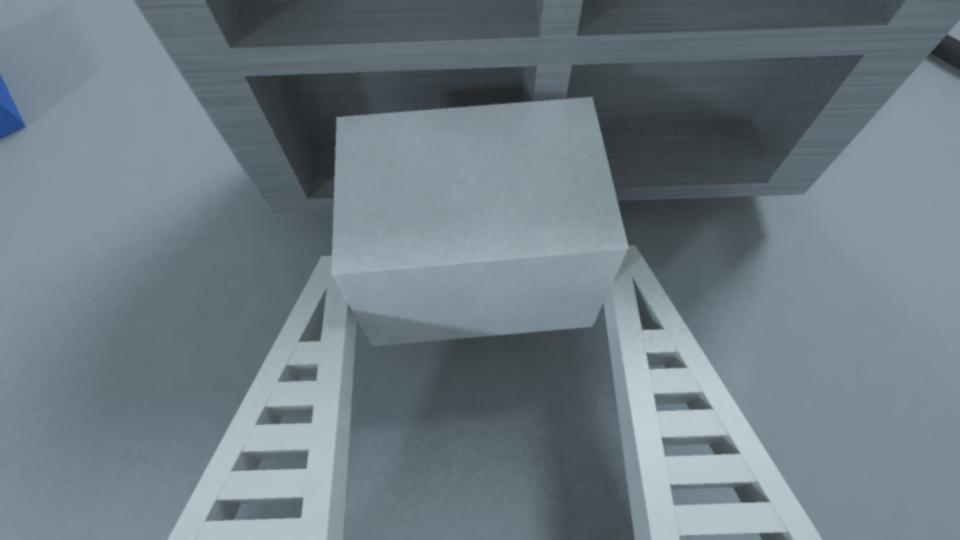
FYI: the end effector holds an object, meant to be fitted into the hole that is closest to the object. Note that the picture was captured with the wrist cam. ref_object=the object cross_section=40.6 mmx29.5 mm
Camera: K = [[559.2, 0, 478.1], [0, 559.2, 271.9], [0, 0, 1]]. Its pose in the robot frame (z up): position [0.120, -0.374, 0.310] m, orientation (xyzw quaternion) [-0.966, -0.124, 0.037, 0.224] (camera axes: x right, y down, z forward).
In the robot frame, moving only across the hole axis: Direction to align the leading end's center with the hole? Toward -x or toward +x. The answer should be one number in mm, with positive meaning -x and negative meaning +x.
10
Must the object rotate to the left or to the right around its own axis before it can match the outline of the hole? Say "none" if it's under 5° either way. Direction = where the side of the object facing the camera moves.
none
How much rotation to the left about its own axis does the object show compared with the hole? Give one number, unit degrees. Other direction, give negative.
0
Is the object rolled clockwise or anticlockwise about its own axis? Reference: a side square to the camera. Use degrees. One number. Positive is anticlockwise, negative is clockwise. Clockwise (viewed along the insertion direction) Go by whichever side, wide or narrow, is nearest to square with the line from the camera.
-2
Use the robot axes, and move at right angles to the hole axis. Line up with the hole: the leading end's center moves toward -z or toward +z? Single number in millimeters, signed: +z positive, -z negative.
5
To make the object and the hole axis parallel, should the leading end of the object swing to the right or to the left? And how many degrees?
3° right
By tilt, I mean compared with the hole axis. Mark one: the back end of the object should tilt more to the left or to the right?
left
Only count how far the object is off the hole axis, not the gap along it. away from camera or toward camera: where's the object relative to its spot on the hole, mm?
away from camera, 4 mm
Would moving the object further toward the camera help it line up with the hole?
Yes
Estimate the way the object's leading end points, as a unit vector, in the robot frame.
[-0.34, 0.94, -0.01]
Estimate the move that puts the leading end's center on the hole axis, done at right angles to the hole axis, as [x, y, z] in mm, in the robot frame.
[-10.4, -3.1, 5.0]
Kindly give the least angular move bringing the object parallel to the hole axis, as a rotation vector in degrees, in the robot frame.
[0, 0, -3]
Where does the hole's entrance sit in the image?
(405, 142)
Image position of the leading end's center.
(468, 164)
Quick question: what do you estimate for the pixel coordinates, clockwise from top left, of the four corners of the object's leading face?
(336, 116), (592, 96), (568, 200), (371, 217)
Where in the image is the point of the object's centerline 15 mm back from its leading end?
(475, 235)
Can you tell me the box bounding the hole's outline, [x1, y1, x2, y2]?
[244, 65, 536, 198]
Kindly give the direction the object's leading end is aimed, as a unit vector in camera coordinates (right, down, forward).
[-0.09, -0.89, 0.45]
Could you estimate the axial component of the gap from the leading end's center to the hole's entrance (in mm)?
1
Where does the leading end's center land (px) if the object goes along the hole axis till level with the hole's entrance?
(468, 157)
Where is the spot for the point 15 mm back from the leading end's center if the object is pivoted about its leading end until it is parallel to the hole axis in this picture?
(470, 235)
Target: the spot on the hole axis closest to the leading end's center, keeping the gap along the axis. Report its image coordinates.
(404, 148)
